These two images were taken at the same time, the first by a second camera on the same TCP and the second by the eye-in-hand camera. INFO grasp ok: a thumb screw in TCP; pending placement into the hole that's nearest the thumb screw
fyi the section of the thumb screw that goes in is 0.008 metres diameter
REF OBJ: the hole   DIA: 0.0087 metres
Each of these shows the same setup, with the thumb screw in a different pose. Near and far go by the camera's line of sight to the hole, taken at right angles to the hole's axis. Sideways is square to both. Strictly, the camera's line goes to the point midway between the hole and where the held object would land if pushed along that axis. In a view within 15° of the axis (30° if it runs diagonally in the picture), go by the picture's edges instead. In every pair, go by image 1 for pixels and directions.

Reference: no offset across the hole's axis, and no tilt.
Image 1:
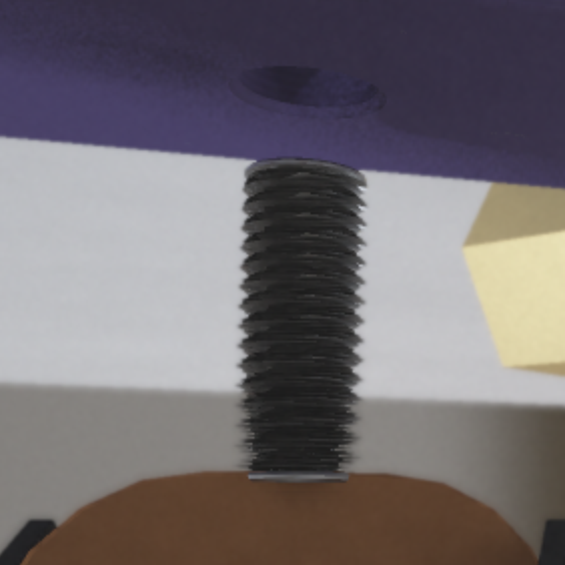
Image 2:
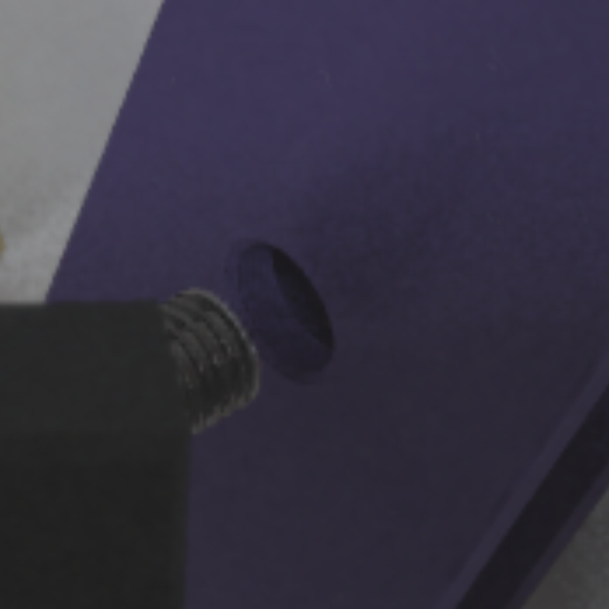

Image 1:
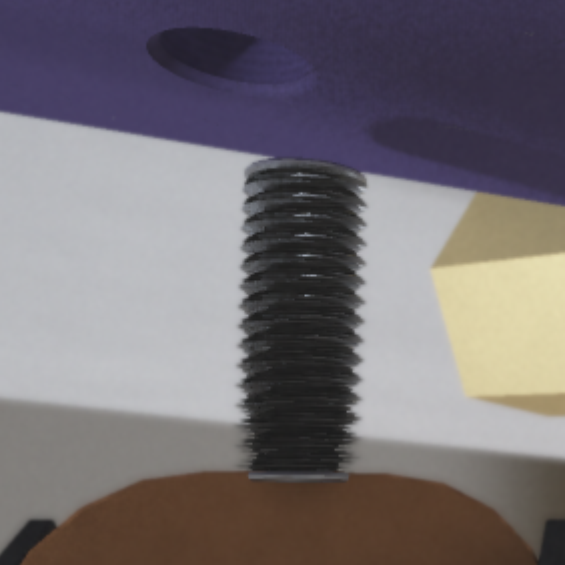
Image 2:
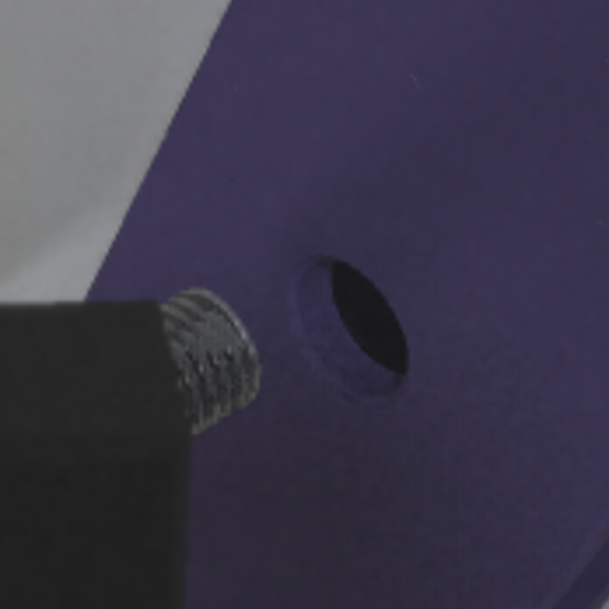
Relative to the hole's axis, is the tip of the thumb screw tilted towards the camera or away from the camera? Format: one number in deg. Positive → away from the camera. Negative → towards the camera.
-1.6
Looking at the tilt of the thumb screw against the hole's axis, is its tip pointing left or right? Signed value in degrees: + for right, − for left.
-4.6
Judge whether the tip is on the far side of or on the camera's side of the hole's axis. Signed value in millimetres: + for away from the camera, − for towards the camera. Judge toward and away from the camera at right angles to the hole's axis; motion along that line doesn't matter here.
4.7
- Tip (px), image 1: [306, 173]

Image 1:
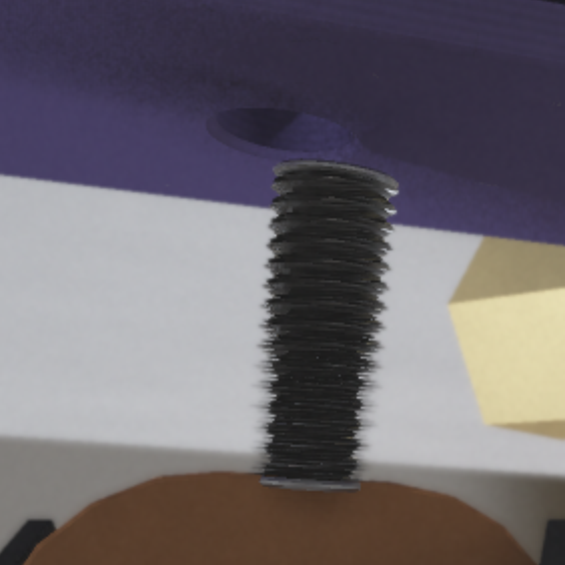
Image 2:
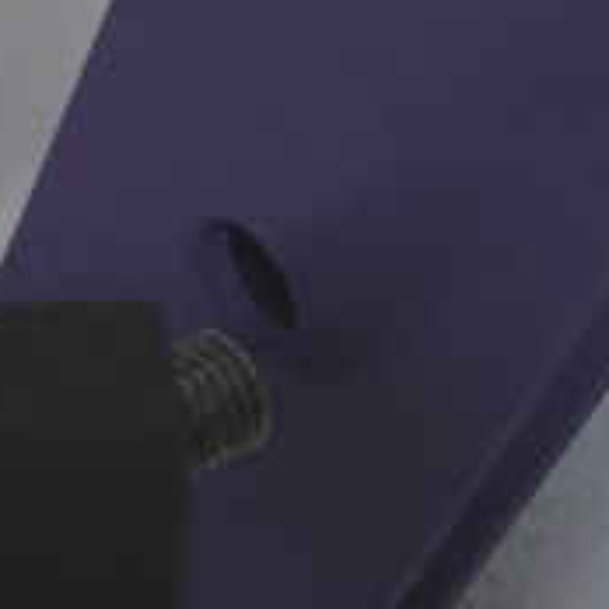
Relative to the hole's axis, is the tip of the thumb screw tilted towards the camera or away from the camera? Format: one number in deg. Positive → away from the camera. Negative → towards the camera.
-6.8
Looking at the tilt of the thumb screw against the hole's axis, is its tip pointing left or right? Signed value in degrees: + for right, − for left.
0.5
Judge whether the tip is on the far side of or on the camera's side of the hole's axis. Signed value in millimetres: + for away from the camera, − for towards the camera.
-3.8
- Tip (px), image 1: [336, 173]

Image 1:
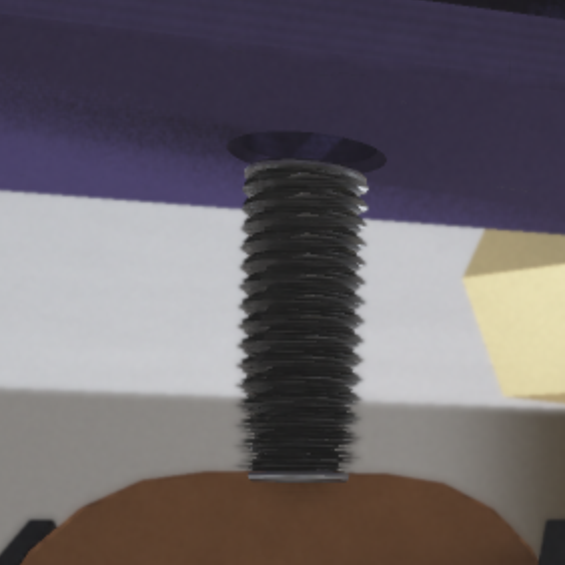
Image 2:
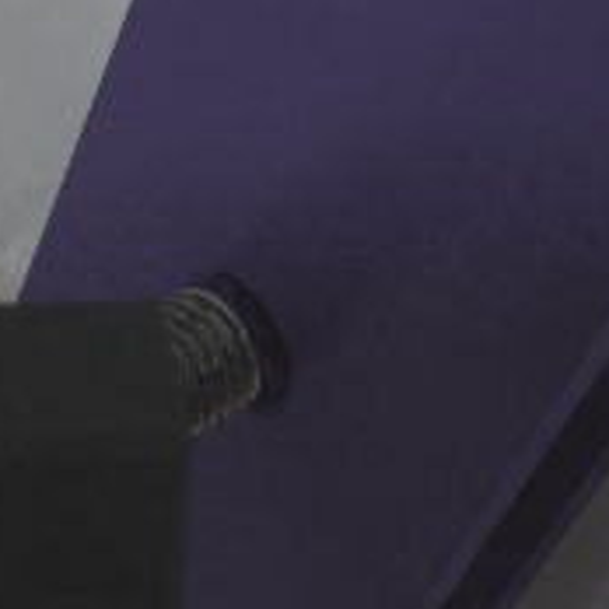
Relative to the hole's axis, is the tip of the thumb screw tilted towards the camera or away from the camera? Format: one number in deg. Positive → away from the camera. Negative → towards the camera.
0.4
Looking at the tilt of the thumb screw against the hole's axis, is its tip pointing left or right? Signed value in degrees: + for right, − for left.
0.0
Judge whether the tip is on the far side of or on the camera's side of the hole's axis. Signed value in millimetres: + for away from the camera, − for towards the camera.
0.3
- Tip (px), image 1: [306, 173]

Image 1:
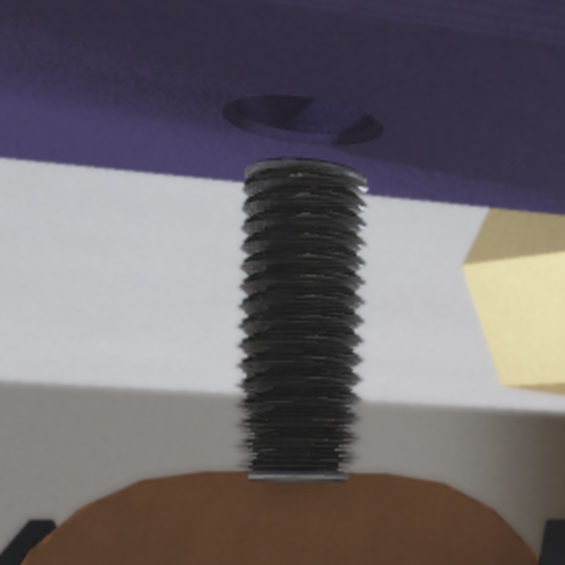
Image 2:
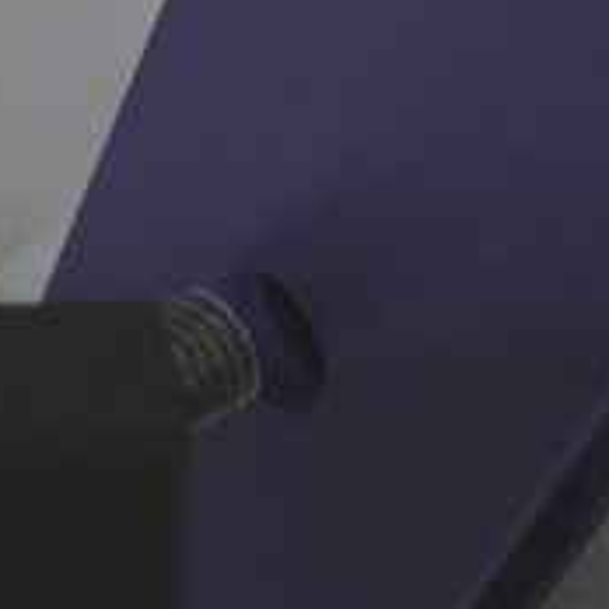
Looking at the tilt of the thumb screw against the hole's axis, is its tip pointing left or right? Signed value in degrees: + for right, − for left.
-1.0
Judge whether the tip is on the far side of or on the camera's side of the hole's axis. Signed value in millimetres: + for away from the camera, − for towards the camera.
1.4
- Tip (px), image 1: [306, 173]

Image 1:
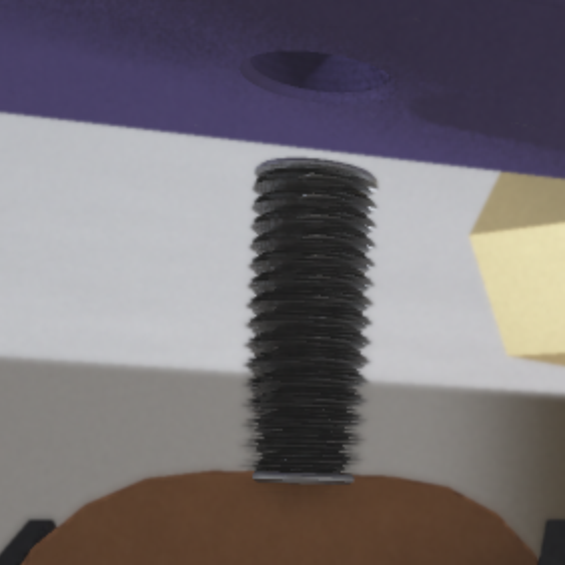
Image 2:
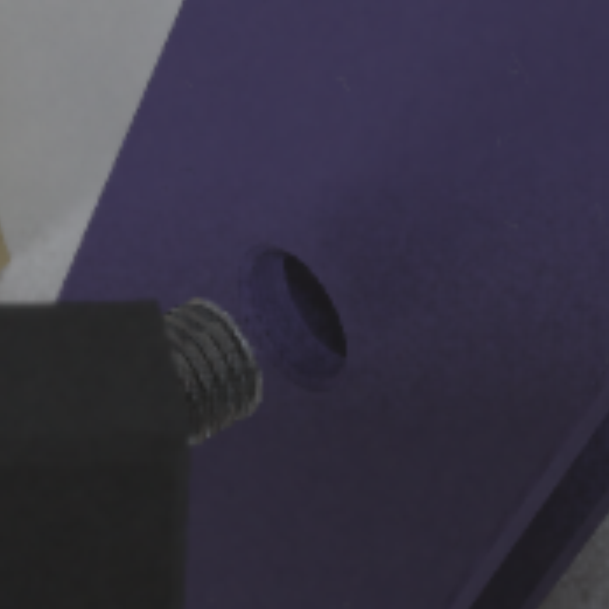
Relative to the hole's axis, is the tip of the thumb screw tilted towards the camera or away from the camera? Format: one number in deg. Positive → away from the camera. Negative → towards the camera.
0.1
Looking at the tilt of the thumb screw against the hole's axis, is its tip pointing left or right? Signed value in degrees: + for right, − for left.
-0.2
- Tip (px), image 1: [317, 173]
